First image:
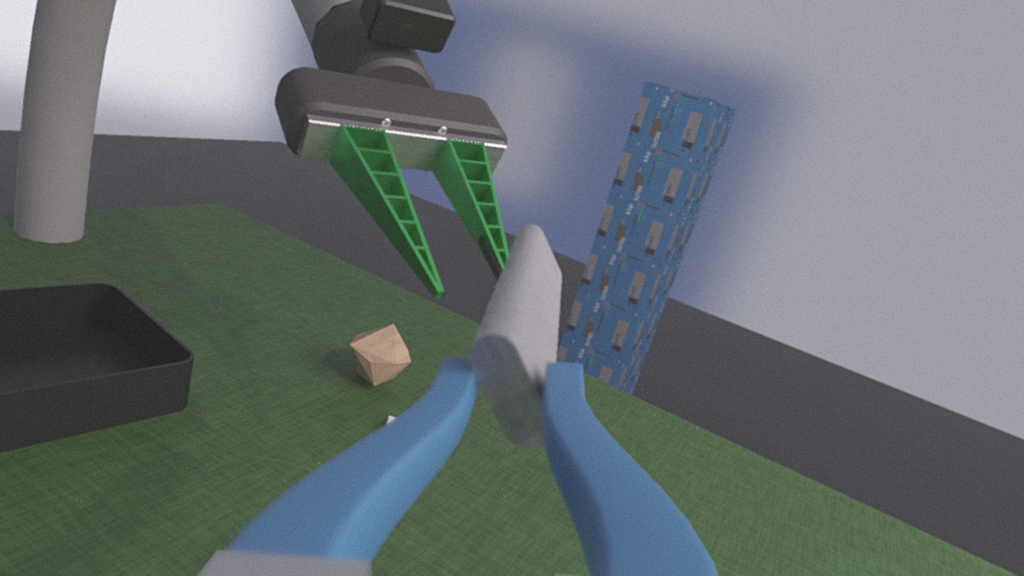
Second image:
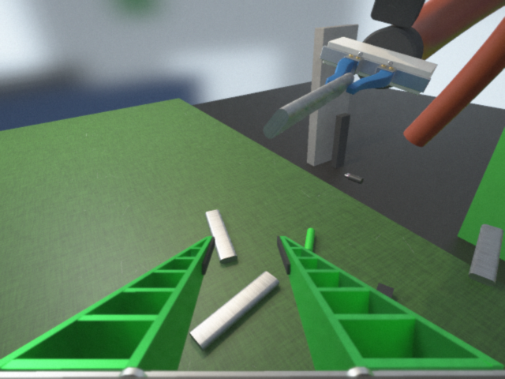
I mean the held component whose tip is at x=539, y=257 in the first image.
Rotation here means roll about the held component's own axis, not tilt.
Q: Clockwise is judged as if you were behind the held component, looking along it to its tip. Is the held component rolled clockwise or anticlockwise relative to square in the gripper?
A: Anticlockwise

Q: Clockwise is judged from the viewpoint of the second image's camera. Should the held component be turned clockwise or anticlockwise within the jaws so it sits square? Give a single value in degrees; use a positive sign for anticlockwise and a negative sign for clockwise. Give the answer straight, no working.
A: 25
